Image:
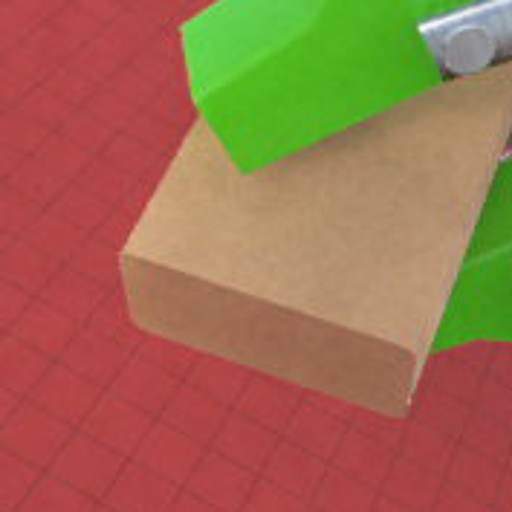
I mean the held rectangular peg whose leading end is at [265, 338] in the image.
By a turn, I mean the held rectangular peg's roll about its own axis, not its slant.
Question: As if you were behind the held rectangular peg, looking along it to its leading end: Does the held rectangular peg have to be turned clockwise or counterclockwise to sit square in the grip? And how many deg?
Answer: clockwise, 27 degrees
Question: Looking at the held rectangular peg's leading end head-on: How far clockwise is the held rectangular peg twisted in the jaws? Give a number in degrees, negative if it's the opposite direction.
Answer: 27
